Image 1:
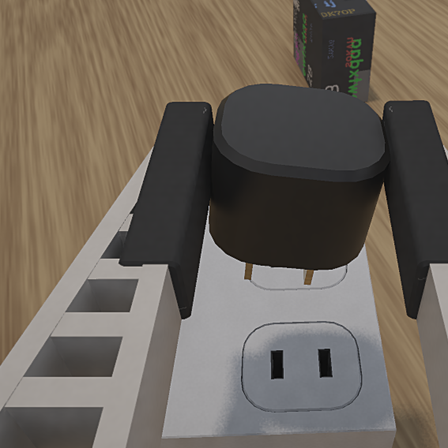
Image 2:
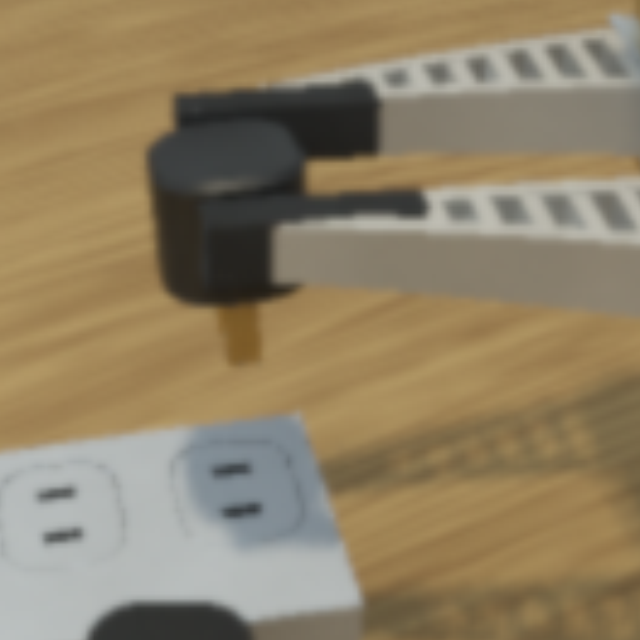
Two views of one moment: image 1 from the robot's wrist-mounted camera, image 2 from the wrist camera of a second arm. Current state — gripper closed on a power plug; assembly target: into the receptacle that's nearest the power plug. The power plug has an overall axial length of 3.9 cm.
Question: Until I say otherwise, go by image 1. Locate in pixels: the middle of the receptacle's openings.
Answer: [301, 363]
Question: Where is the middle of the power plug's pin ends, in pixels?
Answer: [277, 271]
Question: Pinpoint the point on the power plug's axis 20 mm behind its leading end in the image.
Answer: [289, 205]
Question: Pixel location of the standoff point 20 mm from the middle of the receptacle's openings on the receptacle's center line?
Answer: [301, 321]
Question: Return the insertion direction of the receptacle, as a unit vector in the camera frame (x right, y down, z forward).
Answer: [0.01, 0.75, 0.66]
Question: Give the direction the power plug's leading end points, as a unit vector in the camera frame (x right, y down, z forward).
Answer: [-0.13, 0.77, 0.62]
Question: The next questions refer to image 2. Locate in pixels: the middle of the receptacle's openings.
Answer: [236, 490]
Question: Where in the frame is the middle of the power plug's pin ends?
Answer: [240, 347]
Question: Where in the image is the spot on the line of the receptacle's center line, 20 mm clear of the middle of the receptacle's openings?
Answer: [235, 413]
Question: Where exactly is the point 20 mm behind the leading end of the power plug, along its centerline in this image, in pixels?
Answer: [232, 250]
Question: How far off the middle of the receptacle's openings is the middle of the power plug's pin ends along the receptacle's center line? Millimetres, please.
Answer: 39.8 mm
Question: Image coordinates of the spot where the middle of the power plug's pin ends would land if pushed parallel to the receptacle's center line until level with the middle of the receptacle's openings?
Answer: [241, 506]
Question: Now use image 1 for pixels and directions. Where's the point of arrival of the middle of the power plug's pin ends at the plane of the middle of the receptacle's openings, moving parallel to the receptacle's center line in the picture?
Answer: [281, 365]
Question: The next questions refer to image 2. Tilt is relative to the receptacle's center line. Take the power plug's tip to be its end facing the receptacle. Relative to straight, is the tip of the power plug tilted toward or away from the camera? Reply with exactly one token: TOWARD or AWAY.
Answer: TOWARD
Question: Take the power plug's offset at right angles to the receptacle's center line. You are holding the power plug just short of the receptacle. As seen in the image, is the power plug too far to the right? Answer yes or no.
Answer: Yes
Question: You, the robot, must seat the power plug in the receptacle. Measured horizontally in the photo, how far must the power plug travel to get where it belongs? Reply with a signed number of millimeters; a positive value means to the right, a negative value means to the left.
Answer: -1.1 mm
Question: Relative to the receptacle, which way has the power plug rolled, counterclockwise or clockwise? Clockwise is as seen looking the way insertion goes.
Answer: clockwise
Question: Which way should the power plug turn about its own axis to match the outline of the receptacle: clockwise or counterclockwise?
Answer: counterclockwise
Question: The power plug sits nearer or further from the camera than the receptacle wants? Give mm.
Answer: Nearer, 5.0 mm.
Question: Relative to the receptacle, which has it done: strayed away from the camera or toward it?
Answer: toward
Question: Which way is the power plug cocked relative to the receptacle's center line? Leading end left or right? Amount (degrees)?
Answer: right, 4°
